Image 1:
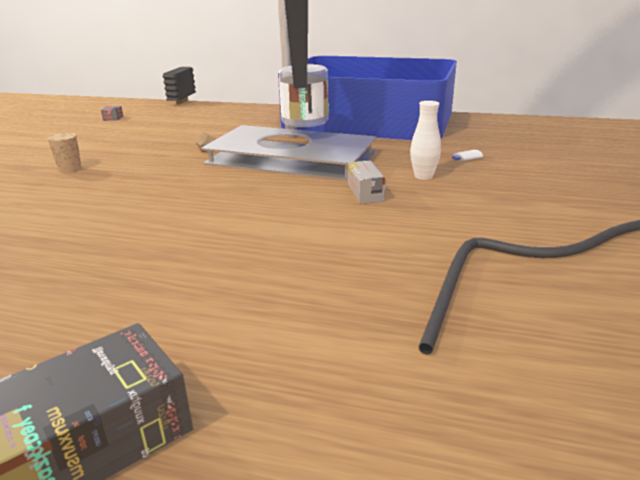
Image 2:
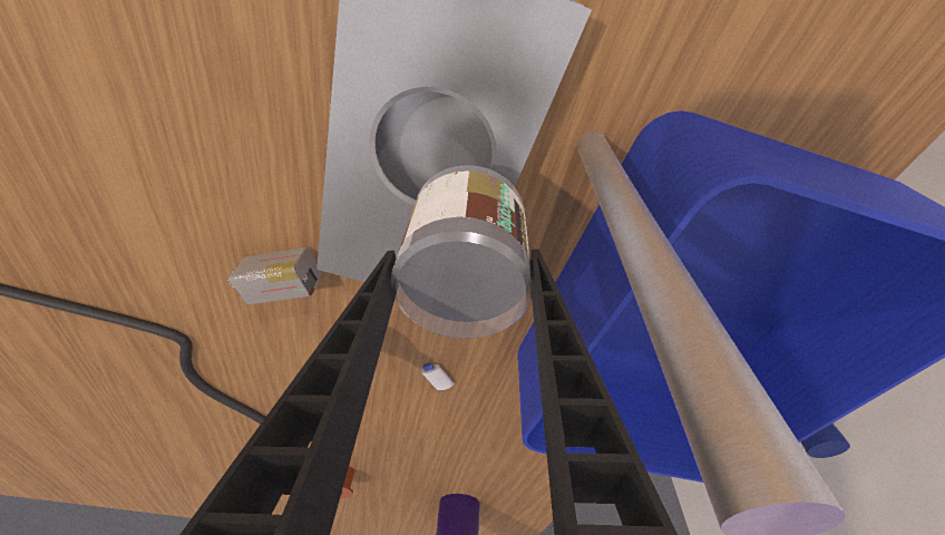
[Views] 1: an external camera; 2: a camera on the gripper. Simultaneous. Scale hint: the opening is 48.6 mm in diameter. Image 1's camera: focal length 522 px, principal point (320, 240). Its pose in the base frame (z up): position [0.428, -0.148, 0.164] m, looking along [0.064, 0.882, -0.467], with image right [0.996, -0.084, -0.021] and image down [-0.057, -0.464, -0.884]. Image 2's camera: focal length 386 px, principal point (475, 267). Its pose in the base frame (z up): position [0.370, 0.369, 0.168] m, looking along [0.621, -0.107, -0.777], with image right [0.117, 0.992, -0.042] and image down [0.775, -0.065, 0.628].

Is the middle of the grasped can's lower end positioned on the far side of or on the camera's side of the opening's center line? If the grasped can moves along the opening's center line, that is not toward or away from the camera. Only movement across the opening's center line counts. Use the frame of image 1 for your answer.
Far side
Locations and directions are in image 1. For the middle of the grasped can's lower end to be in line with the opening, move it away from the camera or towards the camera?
Towards
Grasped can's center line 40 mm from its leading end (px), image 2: (463, 276)
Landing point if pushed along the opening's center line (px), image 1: (305, 135)
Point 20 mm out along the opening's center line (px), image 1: (283, 119)
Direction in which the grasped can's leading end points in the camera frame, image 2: [0.04, -0.62, 0.78]
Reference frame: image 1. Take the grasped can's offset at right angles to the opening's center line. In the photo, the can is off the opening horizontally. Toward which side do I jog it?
The left side
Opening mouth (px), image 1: (284, 140)
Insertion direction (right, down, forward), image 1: [0.02, 0.88, 0.47]
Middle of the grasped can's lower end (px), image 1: (305, 121)
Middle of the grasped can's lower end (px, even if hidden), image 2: (469, 214)
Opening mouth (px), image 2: (433, 154)
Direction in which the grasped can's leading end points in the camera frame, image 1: [0.03, 0.88, 0.47]
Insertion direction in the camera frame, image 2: [0.04, -0.63, 0.78]
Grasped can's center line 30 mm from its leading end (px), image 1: (303, 89)
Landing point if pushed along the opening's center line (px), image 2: (471, 198)
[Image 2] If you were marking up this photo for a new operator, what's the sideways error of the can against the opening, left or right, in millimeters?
Right, 19.5 mm
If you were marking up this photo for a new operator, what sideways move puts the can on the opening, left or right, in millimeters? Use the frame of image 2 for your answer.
Left, 19.5 mm
